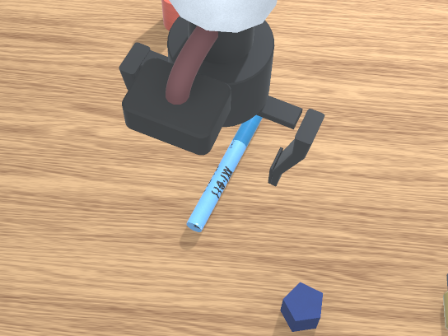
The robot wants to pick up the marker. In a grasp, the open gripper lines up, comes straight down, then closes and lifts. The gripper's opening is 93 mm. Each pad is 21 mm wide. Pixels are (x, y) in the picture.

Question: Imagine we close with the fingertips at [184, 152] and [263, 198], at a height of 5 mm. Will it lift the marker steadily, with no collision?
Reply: Yes.
